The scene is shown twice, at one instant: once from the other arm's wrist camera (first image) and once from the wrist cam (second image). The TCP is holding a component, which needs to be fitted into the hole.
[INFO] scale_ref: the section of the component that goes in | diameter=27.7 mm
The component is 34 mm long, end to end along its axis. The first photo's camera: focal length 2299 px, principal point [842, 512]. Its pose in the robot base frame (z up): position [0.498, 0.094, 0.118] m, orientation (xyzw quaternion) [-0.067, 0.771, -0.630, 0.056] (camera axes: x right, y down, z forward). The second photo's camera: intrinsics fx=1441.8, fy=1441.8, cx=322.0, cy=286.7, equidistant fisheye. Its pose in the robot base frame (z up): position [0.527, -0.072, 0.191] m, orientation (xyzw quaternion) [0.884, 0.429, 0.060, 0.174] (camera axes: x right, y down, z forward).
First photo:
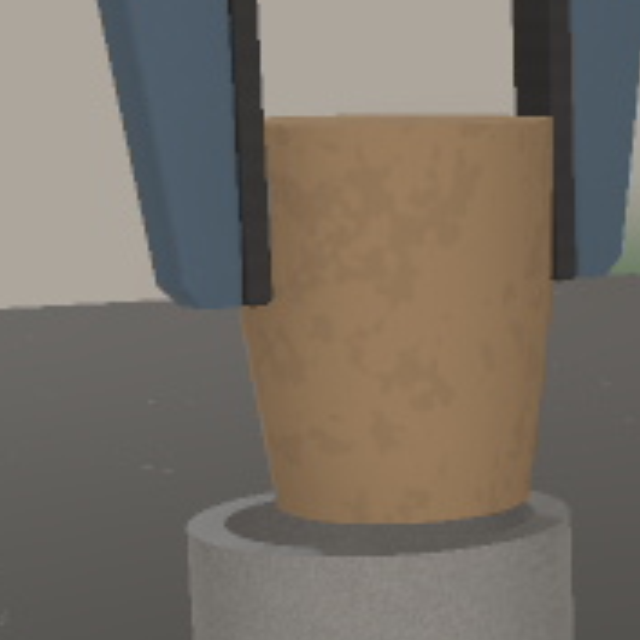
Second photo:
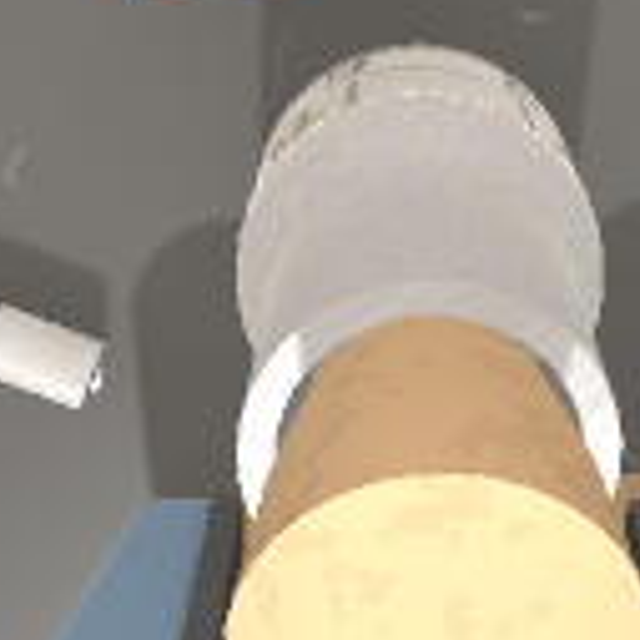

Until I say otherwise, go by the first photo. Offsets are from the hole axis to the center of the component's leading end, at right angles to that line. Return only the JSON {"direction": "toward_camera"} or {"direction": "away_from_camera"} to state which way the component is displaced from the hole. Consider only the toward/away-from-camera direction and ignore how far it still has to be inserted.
{"direction": "toward_camera"}

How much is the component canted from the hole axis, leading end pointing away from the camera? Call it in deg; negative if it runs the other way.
0
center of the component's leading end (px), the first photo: [403, 498]
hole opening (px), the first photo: [381, 516]
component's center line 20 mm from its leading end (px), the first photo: [395, 281]
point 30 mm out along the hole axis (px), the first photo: [367, 192]
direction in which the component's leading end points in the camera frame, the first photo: [0.00, 0.98, 0.20]
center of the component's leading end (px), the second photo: [429, 434]
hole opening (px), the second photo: [430, 461]
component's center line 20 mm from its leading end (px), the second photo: [434, 552]
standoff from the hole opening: 2 mm
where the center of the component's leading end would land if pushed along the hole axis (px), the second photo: [428, 423]
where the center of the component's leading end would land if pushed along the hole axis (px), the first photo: [404, 521]
